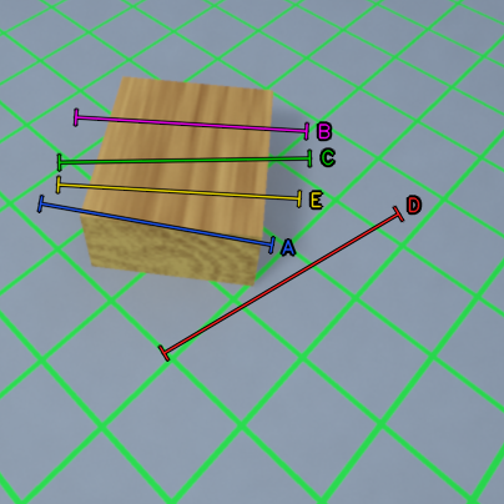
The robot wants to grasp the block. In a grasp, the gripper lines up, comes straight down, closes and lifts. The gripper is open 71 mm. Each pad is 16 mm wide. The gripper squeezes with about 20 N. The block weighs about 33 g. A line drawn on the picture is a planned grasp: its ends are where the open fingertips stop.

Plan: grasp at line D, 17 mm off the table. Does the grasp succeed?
No.
